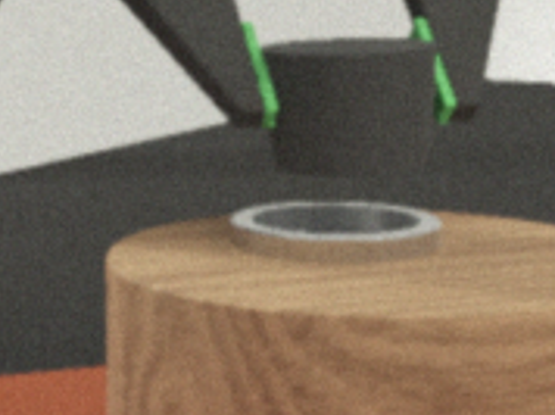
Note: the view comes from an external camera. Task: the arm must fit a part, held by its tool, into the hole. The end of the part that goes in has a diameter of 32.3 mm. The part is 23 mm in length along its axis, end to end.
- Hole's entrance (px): [335, 219]
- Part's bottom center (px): [349, 164]
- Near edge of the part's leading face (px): [349, 177]
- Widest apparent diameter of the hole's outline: 170 px
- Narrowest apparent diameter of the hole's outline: 30 px
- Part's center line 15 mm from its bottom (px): [348, 87]
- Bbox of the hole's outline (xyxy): [250, 204, 420, 234]
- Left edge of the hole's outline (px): [250, 217]
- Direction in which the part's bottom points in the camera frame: [0.03, 0.98, 0.21]
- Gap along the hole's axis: 9.9 mm
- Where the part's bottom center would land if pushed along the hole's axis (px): [348, 215]
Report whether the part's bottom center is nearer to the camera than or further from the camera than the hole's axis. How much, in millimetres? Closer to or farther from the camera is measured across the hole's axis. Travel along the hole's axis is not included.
Hard to tell from this view: probably between 0.0 mm and 15.0 mm further. I'd look again from closer, or from another side.
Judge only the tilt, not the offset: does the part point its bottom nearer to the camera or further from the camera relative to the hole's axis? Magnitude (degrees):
1° further
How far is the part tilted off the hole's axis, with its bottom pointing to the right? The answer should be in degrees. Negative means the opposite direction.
2
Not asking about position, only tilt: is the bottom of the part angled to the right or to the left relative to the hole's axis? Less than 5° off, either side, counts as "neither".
neither
